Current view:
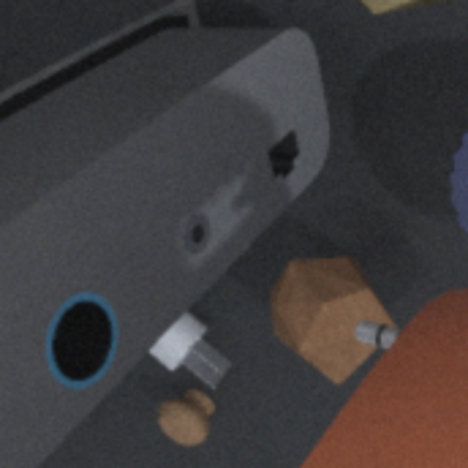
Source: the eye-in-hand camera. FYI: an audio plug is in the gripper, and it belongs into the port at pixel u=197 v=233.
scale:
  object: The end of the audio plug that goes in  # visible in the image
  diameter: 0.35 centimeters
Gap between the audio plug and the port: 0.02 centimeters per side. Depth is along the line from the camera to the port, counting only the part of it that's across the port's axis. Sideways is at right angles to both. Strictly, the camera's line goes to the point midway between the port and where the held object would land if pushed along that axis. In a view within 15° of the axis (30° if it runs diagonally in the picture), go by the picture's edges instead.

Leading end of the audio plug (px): [359, 328]
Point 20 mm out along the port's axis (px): [280, 248]

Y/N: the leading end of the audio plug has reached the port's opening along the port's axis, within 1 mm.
No
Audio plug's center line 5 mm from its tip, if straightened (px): [388, 334]
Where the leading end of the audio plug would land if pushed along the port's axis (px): [151, 282]

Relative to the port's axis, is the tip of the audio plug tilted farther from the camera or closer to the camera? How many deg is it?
Unclear from this view: somewhere between 20° closer and 13° farther. A closer look or another angle would help.

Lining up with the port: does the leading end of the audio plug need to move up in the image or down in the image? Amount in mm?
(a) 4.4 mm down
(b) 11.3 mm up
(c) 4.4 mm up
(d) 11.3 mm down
b

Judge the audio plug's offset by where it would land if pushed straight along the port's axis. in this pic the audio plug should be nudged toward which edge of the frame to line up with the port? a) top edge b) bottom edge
a

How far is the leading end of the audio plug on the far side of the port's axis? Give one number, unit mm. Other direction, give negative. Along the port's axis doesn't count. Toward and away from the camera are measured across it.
-11.2
